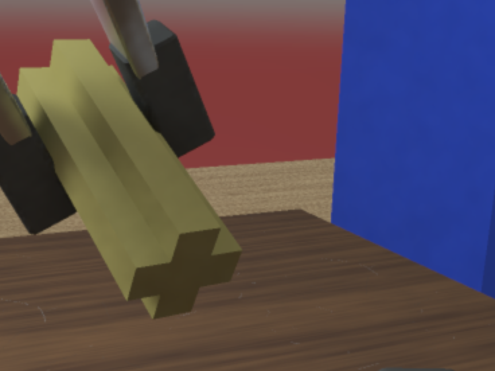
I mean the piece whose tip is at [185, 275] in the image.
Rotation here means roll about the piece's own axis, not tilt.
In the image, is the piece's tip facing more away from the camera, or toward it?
Toward
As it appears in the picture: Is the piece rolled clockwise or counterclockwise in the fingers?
Clockwise
